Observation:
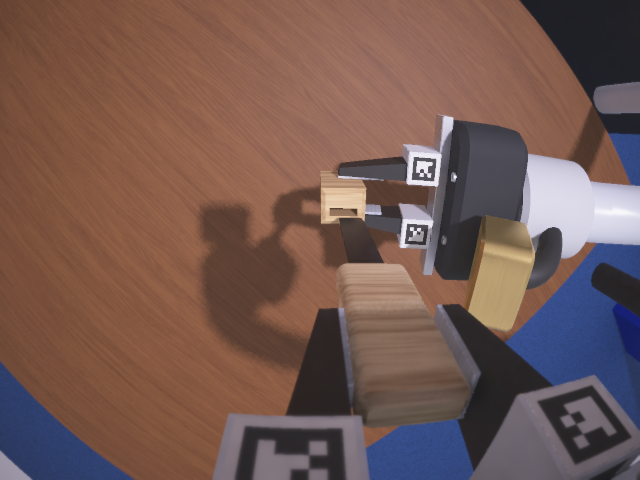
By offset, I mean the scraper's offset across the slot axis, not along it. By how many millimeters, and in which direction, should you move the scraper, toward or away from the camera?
3.0 mm toward the camera
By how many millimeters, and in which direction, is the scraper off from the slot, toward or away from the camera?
3.0 mm away from the camera
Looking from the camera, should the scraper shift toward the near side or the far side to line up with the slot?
Near side
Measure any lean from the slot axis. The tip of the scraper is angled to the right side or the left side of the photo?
It is angled to the left side.
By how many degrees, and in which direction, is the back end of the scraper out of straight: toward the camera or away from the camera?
4°, toward the camera
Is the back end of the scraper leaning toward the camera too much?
Yes
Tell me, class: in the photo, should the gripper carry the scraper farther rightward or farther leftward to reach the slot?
It should carry it farther leftward.
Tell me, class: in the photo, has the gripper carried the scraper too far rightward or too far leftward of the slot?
It has carried it too far rightward.
